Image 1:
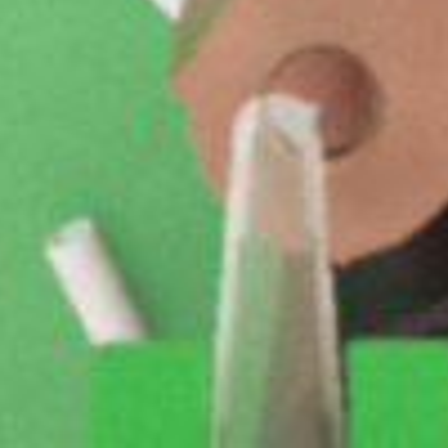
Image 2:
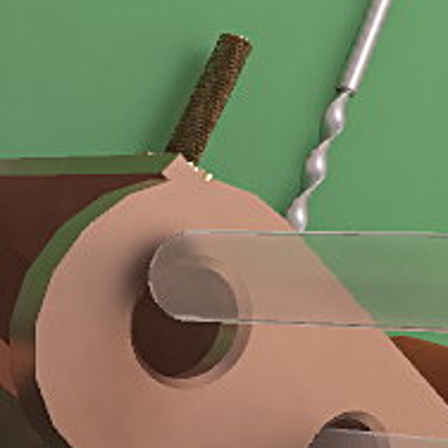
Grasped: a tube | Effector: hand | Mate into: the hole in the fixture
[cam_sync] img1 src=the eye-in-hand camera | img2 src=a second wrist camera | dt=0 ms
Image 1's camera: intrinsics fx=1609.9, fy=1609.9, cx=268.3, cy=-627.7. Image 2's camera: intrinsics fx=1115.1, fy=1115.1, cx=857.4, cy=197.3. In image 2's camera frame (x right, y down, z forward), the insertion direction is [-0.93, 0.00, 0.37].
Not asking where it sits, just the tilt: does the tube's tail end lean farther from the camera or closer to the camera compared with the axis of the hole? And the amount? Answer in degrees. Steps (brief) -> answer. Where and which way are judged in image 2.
Tip at [185, 274]
30 mm back along its center line: [425, 281]
If it were straight, that would be at [408, 282]
The difference has a component of 17.7 px farther from the camera
At about 7.74 px/mm, that's 17.7 / 7.74 = 2.3 mm
Its tail end leans asin(2.3 / 30) = 4° that way, so its tip points closer to the camera
Answer: 4° farther

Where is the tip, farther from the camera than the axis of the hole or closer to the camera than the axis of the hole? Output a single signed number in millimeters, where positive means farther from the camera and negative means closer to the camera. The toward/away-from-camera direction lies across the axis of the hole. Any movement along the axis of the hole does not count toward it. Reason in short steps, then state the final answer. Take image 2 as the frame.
Image 2: tip at [185, 274], hole at [194, 322]
Image 1: tip at [276, 134], hole at [322, 109]
Let g be the gap along the axis, d the offset away from image 2's camera, and s the offset downward in image 2
s ≈ -4.9 mm
In image 2 it looks -1.4 mm out along the axis: 0.61 g + 0.79 d + 0.02 s = -1.4
In image 1 it looks 2.3 mm out along the axis: 0.36 g - 0.92 d + 0.17 s = 2.3
Solving: g = 1.5 mm, d = -2.8 mm
Answer: -2.8

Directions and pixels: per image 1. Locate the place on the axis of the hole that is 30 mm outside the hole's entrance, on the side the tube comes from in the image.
[330, 234]

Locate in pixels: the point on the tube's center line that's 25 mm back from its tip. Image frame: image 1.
[276, 220]

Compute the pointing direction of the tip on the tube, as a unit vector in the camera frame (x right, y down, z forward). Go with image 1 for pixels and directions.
[0.00, 0.14, 0.99]

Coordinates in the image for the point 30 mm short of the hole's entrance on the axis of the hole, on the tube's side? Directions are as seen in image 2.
[413, 333]

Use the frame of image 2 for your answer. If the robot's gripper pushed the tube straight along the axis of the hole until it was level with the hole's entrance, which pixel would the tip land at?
[175, 274]

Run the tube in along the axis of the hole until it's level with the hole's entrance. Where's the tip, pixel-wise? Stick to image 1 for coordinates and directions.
[276, 129]

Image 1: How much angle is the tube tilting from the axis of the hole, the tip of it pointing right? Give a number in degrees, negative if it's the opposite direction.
0

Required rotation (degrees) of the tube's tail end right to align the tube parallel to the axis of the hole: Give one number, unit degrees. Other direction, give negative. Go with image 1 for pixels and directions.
0

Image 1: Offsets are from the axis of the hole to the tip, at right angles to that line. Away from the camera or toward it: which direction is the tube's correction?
Toward the camera.

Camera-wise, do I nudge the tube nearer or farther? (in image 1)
nearer
